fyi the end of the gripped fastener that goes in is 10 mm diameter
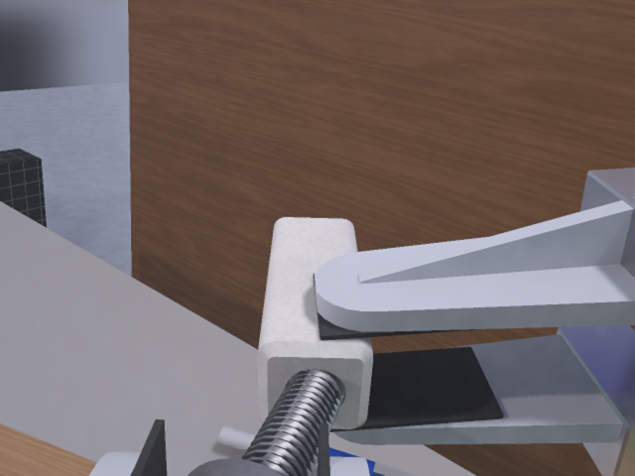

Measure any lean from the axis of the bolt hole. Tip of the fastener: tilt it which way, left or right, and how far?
16° to the left
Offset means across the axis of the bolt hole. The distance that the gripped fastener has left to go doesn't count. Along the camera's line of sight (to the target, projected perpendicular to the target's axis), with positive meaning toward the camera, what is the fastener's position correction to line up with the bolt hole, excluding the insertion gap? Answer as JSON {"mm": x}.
{"mm": -1.6}
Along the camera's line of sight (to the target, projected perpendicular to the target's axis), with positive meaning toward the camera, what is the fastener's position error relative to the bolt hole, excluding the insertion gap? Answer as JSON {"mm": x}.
{"mm": 1.6}
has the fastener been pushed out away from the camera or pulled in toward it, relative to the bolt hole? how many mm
pulled in toward the camera, 1.6 mm
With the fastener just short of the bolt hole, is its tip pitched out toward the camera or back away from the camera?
Back away from the camera
